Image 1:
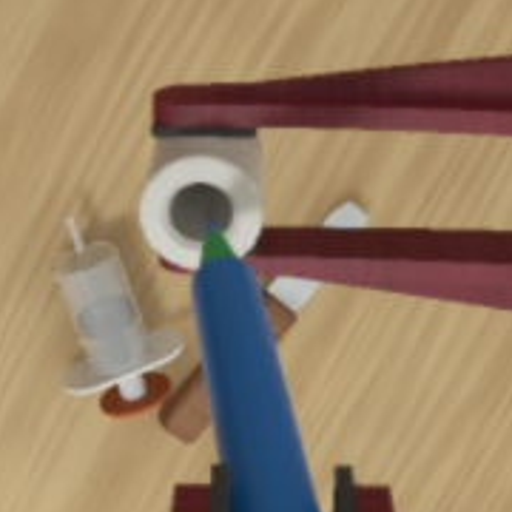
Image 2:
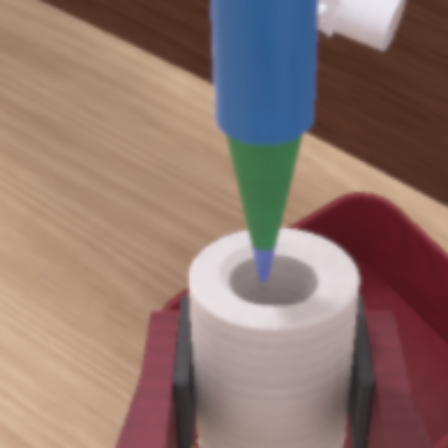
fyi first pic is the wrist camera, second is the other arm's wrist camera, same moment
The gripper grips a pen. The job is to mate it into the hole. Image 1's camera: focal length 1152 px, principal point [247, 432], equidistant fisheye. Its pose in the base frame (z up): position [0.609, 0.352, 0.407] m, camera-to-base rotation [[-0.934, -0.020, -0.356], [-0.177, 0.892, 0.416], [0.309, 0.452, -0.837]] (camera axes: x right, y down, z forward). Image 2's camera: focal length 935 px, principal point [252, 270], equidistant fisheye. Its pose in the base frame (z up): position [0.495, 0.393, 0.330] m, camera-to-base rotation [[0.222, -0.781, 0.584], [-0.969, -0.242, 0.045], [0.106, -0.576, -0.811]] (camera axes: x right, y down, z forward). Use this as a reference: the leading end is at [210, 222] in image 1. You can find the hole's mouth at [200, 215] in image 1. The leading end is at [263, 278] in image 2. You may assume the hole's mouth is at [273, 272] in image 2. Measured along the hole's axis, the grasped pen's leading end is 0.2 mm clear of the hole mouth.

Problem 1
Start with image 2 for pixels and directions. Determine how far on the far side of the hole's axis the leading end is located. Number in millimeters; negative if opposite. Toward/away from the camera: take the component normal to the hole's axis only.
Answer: -1.4
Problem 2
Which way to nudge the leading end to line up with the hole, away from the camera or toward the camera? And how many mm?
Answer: Away, 1.4 mm
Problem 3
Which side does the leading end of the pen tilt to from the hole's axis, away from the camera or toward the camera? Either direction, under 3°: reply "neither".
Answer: Away
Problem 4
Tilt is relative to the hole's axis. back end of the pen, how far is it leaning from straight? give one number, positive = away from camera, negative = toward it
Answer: -7°
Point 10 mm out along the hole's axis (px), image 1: [197, 243]
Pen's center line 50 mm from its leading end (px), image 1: [249, 404]
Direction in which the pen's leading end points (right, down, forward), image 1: [-0.12, -0.57, 0.81]
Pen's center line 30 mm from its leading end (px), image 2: [264, 33]
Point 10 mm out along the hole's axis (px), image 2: [275, 194]
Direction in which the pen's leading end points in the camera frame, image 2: [0.00, 0.73, 0.69]
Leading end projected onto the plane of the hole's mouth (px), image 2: [263, 280]
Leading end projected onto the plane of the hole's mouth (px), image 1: [210, 222]
